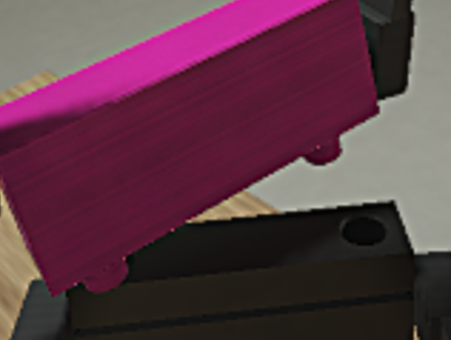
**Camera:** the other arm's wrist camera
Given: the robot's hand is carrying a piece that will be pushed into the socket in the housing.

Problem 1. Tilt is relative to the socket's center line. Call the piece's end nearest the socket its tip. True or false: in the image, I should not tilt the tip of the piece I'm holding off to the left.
False

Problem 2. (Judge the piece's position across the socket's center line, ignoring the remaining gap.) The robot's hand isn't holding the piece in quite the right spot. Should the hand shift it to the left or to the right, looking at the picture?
It should shift it to the right.

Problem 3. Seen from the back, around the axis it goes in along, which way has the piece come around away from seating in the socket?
Counterclockwise

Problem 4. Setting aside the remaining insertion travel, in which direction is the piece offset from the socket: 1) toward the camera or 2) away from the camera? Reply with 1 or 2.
2

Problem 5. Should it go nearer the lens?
Yes
